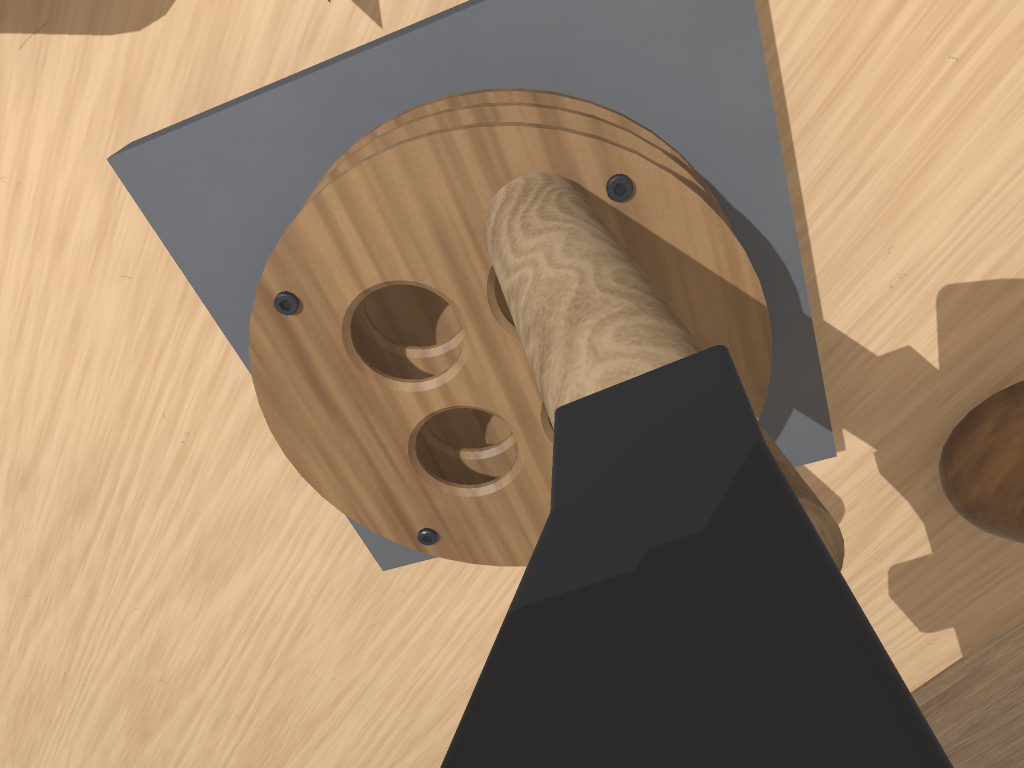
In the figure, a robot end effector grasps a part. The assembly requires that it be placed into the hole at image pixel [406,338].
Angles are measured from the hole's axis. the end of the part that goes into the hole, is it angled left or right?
left

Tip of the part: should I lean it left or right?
Right.

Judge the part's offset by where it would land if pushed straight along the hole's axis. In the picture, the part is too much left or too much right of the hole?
Too much right

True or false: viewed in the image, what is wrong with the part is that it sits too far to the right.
True

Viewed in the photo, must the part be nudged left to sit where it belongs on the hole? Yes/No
Yes

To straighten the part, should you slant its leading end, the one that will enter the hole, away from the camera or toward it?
toward

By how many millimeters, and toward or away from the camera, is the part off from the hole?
36.8 mm toward the camera.

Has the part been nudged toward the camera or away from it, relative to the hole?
Toward it

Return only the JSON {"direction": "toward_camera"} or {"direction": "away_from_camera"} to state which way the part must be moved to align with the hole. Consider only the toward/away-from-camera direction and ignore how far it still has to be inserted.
{"direction": "away_from_camera"}
